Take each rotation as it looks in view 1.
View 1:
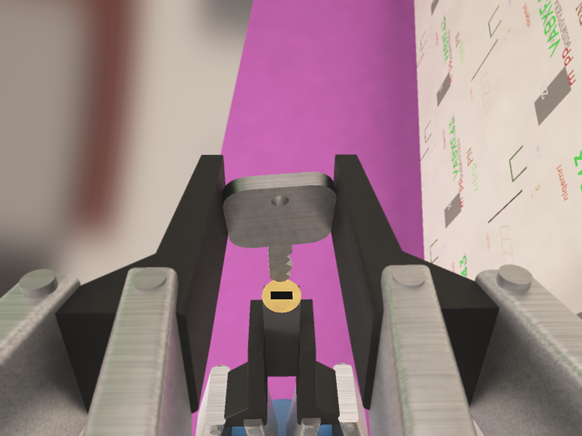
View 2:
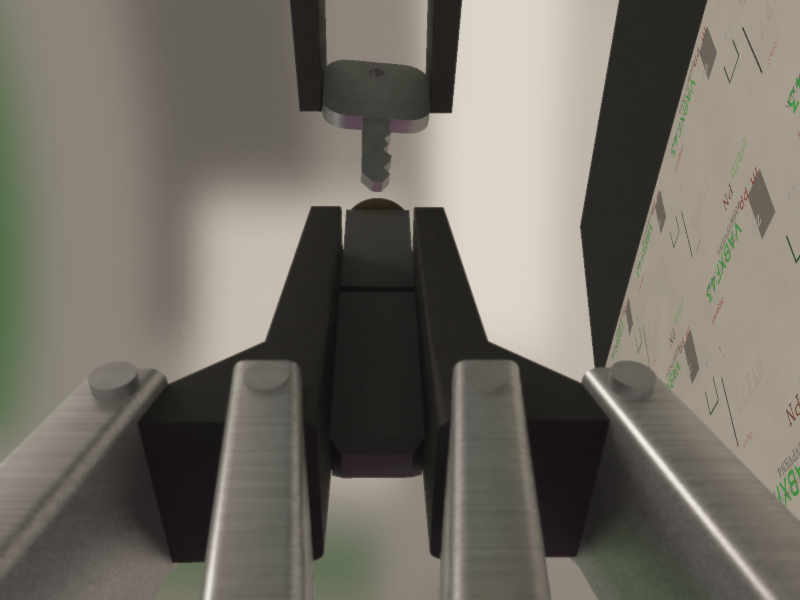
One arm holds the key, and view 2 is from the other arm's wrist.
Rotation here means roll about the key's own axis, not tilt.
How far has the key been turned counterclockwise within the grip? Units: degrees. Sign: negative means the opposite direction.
4.8
